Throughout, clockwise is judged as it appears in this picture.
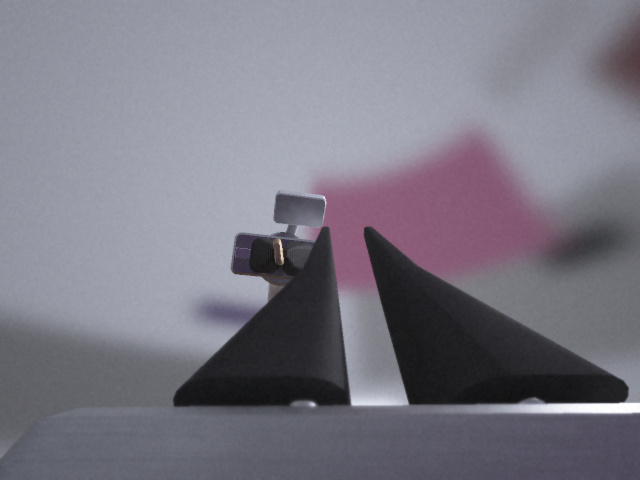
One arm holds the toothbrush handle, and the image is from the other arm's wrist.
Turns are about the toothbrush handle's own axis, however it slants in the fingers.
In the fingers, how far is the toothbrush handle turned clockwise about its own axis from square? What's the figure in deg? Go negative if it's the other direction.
-13
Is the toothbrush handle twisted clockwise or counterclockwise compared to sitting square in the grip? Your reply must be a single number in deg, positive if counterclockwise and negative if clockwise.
13
